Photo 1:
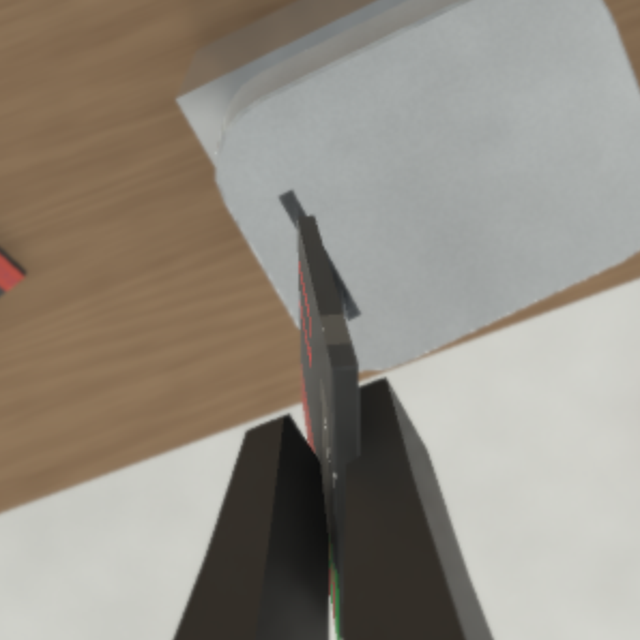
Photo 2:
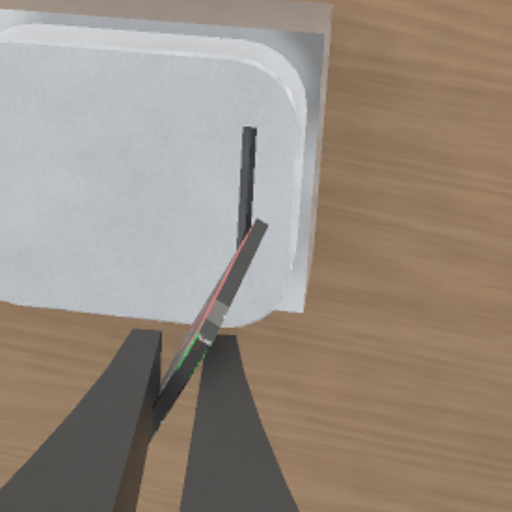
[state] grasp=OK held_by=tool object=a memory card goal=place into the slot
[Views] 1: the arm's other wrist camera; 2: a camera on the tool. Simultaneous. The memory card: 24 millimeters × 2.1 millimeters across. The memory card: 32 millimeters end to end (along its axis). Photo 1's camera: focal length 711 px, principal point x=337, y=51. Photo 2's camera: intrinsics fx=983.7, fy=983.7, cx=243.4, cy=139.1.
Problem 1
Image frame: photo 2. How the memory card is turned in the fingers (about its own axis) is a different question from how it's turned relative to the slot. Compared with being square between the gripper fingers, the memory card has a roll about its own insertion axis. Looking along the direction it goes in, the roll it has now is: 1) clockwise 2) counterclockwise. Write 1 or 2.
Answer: 1
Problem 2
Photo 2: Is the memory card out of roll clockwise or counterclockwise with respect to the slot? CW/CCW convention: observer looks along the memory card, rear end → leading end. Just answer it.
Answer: clockwise
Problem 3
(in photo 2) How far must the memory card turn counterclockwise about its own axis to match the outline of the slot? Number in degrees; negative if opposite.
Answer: 25
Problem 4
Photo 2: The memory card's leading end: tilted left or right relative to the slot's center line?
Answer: right
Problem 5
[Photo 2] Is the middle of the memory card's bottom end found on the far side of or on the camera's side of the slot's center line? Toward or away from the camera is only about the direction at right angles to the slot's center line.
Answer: far side
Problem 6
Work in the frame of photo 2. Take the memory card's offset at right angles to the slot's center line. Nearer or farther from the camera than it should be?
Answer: farther
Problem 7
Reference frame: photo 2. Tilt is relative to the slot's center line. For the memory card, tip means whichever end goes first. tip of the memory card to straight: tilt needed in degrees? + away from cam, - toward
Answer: +6°
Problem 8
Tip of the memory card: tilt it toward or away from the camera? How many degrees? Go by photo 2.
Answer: Away, 6°
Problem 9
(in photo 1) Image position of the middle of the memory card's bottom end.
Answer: x=308, y=309
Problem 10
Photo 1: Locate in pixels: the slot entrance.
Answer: x=321, y=257
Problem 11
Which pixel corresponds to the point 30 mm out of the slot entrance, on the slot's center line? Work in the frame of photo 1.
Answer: x=337, y=399
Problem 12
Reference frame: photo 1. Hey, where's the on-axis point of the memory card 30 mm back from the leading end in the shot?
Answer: x=344, y=491
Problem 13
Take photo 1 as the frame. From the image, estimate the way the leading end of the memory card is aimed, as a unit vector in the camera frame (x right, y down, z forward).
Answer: [-0.14, -0.13, 0.98]
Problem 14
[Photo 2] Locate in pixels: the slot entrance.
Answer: x=246, y=193
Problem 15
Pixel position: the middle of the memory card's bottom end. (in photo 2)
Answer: x=227, y=278
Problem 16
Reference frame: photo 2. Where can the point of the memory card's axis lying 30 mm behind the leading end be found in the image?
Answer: x=169, y=393
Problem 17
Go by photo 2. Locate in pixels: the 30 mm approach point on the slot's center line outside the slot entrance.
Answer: x=219, y=266
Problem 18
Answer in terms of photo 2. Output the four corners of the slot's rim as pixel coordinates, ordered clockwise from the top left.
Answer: x=242, y=126, x=256, y=127, x=249, y=258, x=235, y=256
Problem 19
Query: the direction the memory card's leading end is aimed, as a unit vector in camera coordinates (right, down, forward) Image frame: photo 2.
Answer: [0.23, -0.37, 0.90]
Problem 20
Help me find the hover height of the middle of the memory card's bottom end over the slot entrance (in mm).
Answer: 21.0 mm
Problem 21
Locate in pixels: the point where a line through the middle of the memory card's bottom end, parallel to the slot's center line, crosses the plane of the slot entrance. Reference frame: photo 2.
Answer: x=245, y=226
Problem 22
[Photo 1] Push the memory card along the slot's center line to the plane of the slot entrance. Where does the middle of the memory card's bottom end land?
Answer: x=301, y=225
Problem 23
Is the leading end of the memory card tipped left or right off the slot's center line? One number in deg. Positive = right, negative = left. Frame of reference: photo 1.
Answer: -4
